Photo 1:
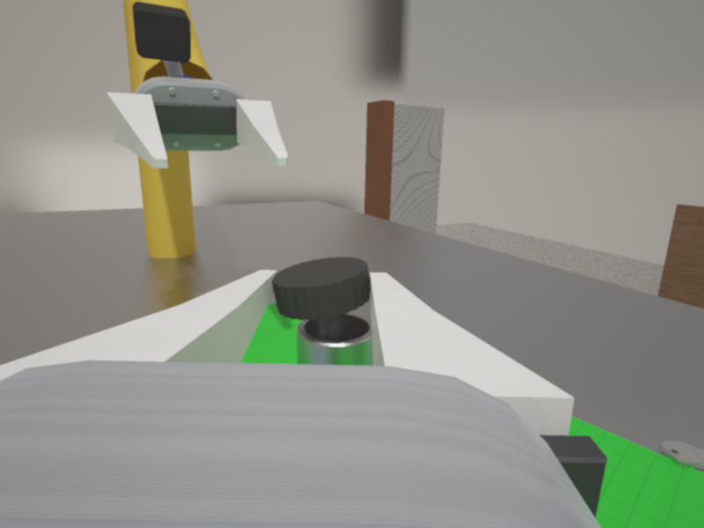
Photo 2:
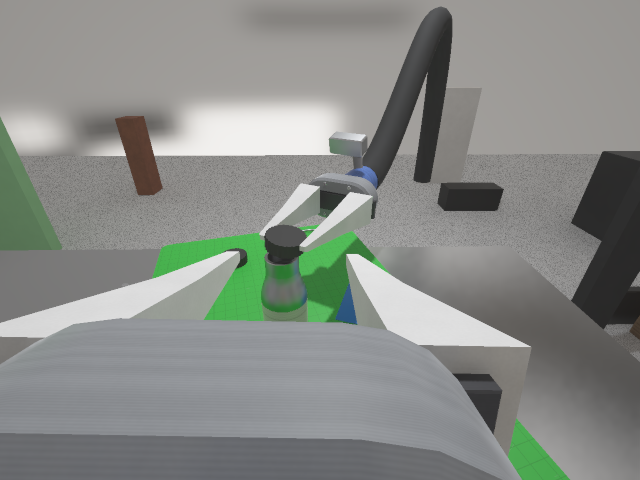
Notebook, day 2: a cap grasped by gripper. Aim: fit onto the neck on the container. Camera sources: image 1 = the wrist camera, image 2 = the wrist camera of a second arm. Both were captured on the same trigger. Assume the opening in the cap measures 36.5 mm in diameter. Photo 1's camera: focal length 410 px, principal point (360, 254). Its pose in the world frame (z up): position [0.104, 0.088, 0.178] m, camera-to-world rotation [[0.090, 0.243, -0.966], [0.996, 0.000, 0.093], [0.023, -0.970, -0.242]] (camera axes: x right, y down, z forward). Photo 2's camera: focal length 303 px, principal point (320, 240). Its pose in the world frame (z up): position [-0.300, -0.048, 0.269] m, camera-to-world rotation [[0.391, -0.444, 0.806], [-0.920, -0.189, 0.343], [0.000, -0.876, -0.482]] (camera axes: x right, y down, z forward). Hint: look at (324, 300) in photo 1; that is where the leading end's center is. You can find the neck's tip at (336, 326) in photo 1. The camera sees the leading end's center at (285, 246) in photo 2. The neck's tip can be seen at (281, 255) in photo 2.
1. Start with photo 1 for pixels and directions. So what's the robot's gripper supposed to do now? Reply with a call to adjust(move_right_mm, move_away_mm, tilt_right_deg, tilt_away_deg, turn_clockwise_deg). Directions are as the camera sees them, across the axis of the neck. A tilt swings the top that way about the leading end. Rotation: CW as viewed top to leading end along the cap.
adjust(5.4, -0.4, 9, 0, 0)
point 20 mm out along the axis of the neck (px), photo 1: (337, 284)
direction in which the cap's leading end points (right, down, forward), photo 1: [0.13, 0.96, 0.25]
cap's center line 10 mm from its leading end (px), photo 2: (286, 238)
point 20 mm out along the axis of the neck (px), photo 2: (280, 238)
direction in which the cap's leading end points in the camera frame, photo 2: [-0.14, 0.84, 0.53]
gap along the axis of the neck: 12.4 mm
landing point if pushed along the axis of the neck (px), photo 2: (285, 256)
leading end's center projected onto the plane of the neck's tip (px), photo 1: (324, 326)

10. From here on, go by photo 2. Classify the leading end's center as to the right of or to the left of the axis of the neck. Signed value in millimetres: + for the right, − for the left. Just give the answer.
4.4

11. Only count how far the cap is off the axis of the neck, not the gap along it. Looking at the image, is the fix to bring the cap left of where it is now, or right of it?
The fix is to bring it left.

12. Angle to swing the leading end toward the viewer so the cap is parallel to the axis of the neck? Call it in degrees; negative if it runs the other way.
5
